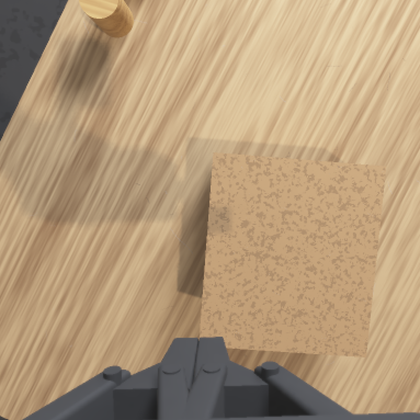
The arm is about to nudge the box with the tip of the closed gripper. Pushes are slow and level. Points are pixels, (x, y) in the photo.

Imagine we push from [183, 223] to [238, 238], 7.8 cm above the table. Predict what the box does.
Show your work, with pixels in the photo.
In the photo, it goes mostly right.
The center of mass is at [282, 242]. Projected to the push's height, it's at [288, 252].
The push's line passes through the center of mass.
Pushing right, through the center of mass, slides it with almost no turn.
Answer: It slides along with almost no turn.
